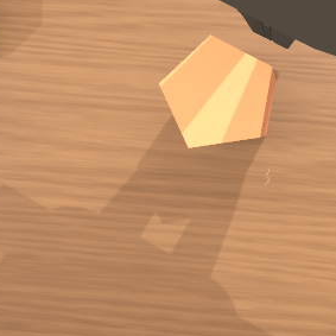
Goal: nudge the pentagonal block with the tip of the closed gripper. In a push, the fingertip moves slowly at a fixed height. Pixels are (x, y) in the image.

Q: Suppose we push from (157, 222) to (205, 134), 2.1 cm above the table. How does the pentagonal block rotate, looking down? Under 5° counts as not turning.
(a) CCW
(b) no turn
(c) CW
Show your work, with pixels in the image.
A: In the image, it goes mostly up.
The center of mass is at (226, 97).
The push's line passes through the center of mass.
Pushing up, through the center of mass, slides it with almost no turn.
Answer: b
